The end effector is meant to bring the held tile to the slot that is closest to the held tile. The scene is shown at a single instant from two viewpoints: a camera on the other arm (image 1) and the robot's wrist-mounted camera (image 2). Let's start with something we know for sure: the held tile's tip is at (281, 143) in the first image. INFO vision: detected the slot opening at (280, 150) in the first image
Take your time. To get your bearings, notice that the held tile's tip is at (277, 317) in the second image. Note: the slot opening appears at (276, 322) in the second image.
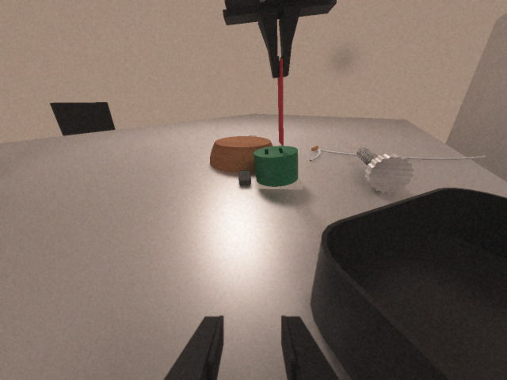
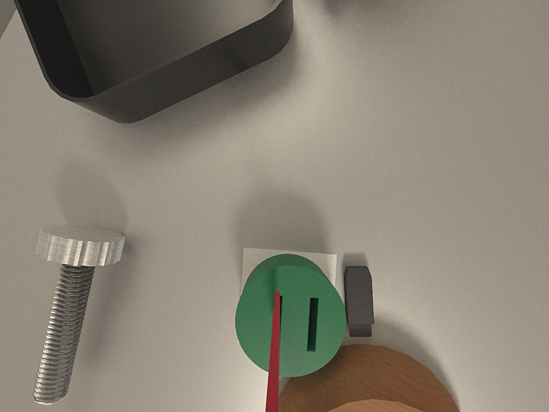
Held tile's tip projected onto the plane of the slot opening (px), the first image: (281, 151)
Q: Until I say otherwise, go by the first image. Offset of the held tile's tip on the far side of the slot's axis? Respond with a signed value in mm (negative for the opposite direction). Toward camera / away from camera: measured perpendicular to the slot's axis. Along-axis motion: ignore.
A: -6.9
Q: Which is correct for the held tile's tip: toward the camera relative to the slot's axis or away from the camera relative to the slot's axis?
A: Toward
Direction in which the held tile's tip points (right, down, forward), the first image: [0.07, 0.91, 0.40]
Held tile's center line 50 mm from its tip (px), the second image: (275, 371)
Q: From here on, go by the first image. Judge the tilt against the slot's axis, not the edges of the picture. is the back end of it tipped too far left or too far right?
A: right
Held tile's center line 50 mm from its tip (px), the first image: (280, 103)
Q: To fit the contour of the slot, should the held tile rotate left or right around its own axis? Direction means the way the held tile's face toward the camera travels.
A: Left
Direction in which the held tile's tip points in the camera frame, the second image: [0.03, 0.00, 1.00]
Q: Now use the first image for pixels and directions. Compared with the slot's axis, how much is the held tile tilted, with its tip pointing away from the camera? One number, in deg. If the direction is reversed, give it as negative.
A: 0
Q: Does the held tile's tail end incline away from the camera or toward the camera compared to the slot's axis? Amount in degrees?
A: 0 degrees
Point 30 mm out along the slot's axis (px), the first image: (279, 128)
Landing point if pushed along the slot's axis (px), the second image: (277, 309)
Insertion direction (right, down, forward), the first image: [0.10, 0.91, 0.40]
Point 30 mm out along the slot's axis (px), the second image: (277, 348)
